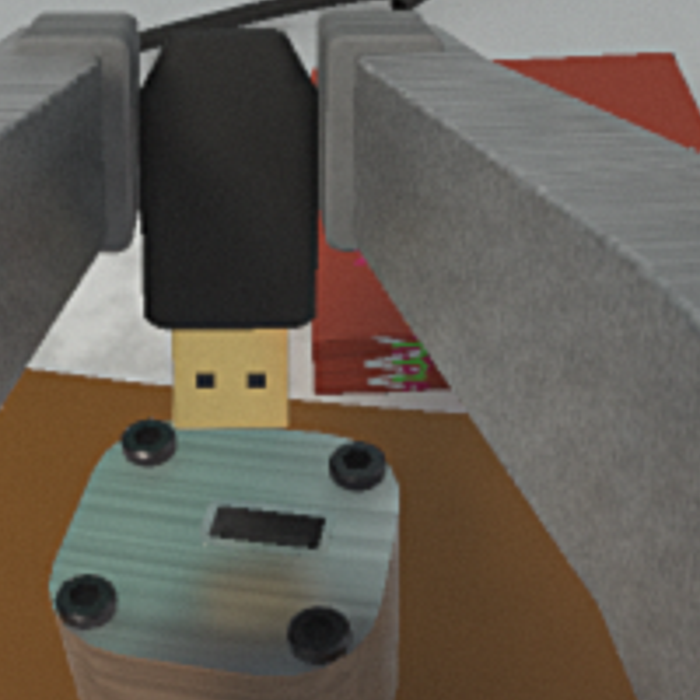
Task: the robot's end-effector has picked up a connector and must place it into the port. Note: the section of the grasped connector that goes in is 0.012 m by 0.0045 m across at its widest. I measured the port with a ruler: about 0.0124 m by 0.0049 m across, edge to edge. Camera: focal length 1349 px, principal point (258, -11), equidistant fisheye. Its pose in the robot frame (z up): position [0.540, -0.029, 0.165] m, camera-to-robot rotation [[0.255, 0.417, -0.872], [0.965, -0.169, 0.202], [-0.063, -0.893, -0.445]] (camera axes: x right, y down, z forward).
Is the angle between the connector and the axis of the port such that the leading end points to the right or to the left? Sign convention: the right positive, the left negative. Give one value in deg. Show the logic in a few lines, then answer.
Leading end at (231, 419)
30 mm back along its center line: (228, 150)
If it were straight, that would be at (207, 191)
The difference has a component of 25.4 px to the right
At about 10.36 px/mm, that's 25.4 / 10.36 = 2.5 mm
Its top leans asin(2.5 / 30) = 5° that way, so its leading end points to the left
=> -5

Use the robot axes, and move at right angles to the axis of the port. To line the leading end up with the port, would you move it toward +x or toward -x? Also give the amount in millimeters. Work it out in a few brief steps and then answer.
Move to the right ≈ 2.7 mm, along [0.18, 0.98, 0.00]
Move away from the viewer ≈ -4.2 mm, along [-0.98, 0.18, 0.00]
x: 2.7 × 0.18 + -4.2 × -0.98 = 4.6 mm
=> +x, 4.6 mm

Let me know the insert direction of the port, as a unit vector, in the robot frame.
[0.00, 0.00, -1.00]

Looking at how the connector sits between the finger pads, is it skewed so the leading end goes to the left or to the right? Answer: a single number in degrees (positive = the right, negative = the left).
0

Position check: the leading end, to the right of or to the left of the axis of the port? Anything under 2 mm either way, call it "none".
Left

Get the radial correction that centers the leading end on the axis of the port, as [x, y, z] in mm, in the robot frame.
[4.6, 1.9, 0.0]

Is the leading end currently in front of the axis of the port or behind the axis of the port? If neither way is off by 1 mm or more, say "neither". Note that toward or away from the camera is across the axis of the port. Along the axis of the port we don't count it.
Behind

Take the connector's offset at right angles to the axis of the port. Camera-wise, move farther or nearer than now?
Nearer

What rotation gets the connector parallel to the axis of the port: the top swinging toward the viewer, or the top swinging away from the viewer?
Toward

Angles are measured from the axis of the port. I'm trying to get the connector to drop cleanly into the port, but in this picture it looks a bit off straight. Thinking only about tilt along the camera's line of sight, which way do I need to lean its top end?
Toward the camera

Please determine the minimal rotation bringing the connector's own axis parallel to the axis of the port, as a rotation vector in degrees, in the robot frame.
[8, 17, 0]

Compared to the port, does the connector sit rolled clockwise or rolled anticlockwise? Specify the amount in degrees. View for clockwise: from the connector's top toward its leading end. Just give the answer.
Anticlockwise, 14°

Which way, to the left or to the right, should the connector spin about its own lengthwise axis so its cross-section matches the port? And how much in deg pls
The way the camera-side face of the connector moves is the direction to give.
Left, 14°

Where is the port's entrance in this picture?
(267, 527)

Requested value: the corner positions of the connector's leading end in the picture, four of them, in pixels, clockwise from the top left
(175, 410), (286, 410), (288, 428), (174, 429)

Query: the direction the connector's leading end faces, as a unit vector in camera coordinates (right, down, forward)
[0.00, 0.99, 0.15]

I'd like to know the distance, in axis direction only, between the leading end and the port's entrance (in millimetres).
13.4 mm

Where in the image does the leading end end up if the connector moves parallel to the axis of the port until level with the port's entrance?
(240, 502)
